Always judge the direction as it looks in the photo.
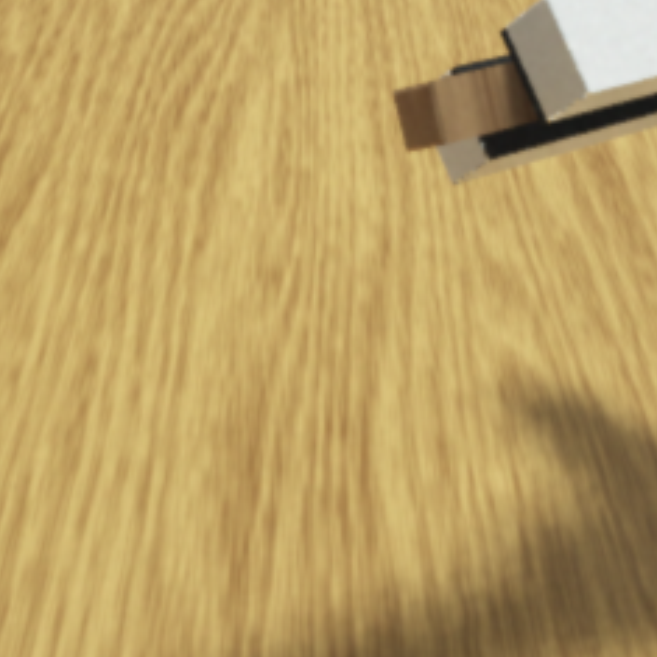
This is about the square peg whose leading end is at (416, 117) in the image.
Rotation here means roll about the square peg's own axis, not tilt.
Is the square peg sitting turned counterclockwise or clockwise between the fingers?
clockwise

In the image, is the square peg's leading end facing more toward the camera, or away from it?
toward

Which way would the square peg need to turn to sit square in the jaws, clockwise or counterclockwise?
counterclockwise
